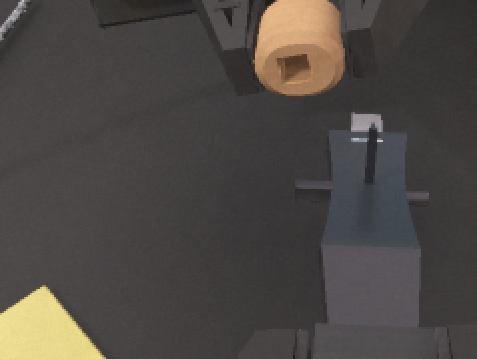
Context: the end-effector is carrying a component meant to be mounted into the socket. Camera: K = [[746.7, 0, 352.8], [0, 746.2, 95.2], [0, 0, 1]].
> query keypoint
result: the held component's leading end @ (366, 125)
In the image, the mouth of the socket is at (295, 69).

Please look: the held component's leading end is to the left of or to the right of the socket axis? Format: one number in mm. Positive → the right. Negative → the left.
13.2

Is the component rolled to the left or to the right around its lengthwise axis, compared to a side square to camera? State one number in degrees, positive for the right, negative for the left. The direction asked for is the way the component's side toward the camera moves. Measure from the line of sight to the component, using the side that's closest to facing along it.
5

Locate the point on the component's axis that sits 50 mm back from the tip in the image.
(372, 338)

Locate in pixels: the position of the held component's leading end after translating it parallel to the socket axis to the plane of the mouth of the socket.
(363, 78)

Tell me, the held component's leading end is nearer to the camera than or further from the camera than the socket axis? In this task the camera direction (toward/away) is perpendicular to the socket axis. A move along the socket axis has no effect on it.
further

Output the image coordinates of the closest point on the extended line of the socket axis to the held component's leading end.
(292, 115)

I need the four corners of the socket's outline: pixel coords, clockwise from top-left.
(277, 59), (307, 55), (312, 79), (284, 83)

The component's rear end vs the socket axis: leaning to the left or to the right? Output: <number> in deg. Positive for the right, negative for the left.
-1

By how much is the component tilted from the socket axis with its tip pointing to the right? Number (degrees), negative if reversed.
1

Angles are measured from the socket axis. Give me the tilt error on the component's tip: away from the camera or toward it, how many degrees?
Away from the camera, 6°

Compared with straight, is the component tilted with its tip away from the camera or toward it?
It's tilted with its tip away from the camera.

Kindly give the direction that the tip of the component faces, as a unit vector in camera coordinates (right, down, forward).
[0.00, -0.48, 0.87]

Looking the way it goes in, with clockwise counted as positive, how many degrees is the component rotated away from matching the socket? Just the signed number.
+13

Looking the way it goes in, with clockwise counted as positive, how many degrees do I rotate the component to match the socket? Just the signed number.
-13
